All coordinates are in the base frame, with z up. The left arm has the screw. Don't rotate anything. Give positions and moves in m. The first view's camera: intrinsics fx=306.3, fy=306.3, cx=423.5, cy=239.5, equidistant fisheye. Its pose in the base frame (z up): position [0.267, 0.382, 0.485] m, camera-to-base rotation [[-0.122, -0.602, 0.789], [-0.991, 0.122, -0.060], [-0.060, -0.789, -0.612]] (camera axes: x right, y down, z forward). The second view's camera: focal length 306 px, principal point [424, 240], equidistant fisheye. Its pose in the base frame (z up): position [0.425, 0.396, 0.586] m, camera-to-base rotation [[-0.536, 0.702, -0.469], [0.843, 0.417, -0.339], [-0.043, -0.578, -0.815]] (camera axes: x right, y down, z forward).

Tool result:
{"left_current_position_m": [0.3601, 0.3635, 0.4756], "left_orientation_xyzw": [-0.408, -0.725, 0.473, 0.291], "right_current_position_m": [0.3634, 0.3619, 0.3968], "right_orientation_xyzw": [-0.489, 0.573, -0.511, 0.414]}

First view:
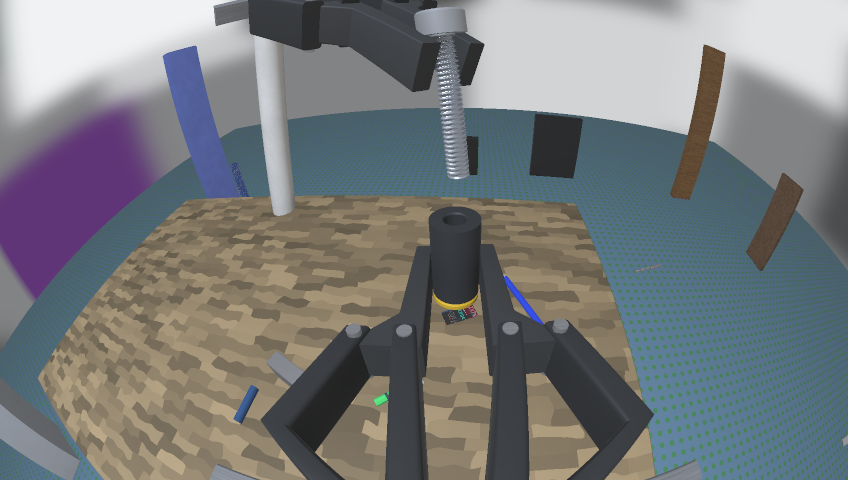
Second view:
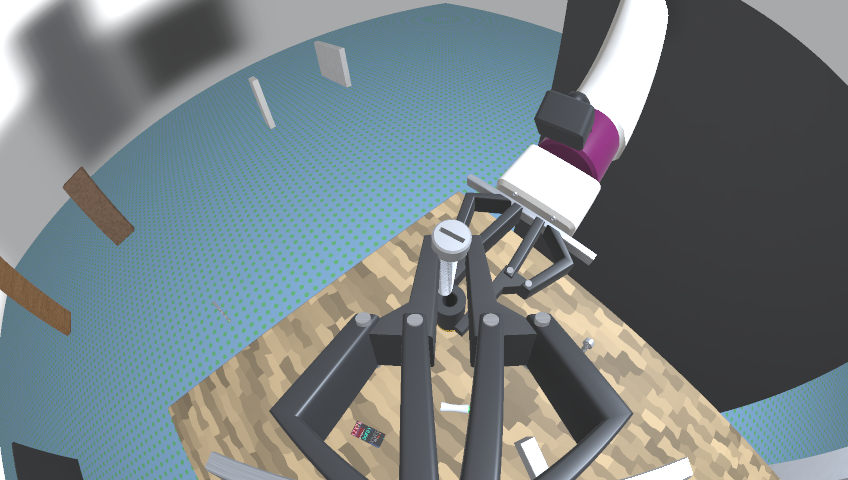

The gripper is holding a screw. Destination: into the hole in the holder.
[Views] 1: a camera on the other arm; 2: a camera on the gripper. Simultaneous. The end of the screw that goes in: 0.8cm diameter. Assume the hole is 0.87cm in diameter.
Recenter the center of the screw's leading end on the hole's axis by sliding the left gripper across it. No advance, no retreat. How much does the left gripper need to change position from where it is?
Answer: [-0.0015, 0.0019, 0.0001]
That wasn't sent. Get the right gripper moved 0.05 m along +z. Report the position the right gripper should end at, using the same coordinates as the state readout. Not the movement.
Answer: [0.3634, 0.3619, 0.4468]
